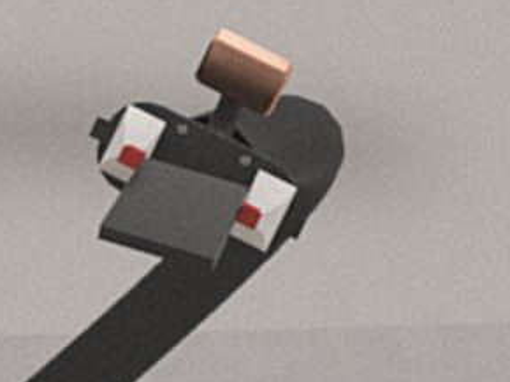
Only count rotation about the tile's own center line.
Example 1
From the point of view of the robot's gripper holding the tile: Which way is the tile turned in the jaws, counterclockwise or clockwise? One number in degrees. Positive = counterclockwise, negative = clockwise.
-11.9

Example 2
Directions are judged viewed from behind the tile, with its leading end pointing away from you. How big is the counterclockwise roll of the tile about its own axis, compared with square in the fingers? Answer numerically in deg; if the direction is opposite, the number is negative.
-11.9

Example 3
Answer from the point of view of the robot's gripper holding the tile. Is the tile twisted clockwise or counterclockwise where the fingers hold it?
clockwise

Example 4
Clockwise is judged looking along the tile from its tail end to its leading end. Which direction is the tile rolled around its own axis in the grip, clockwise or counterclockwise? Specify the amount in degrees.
11.9° clockwise
